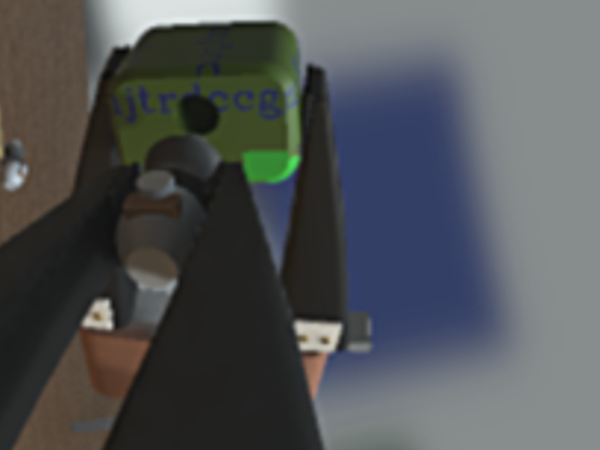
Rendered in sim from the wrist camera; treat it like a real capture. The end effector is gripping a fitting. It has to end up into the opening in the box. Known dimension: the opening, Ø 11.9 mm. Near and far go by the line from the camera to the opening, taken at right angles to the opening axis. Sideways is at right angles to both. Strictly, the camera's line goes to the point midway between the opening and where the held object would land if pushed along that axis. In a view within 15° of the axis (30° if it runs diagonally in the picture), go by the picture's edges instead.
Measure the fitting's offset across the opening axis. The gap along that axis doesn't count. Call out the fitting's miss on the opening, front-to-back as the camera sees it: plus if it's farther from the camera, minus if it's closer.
+3.2 mm

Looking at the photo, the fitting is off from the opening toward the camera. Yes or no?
No

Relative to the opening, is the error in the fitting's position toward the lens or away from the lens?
Away from the lens

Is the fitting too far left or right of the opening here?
right
